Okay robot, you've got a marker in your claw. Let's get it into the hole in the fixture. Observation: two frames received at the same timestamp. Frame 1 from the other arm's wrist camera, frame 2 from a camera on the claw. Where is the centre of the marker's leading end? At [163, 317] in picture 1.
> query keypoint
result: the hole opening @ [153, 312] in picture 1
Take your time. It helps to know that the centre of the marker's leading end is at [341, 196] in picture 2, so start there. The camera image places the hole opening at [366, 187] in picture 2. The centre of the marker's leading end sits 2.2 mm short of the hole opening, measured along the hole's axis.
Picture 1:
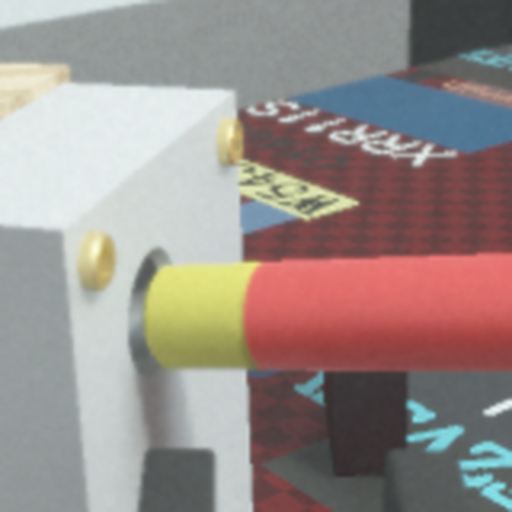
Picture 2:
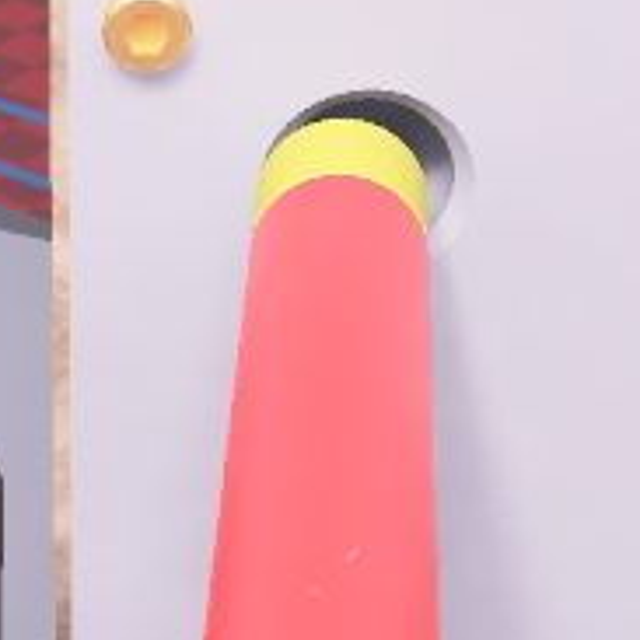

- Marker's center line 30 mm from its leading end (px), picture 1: [410, 314]
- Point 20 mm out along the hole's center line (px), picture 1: [315, 328]
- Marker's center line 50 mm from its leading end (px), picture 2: [329, 482]
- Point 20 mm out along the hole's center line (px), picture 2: [384, 325]
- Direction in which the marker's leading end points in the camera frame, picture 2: [0.09, -0.40, 0.91]
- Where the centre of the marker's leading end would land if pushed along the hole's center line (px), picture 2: [340, 182]
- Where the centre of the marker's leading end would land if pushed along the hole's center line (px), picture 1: [146, 315]
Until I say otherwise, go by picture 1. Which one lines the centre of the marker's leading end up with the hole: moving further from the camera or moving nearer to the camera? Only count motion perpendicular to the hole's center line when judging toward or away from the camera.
Further
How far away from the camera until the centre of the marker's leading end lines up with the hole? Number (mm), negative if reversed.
1.9
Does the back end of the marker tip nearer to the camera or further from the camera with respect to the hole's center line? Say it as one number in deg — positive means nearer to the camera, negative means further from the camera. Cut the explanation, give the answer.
7.4
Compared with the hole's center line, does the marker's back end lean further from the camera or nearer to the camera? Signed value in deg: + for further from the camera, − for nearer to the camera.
-7.4
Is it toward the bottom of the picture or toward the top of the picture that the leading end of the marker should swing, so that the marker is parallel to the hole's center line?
Up
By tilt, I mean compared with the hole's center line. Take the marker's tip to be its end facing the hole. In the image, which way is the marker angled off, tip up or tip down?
Tip down
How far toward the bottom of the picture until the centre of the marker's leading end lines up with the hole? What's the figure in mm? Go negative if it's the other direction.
-0.5
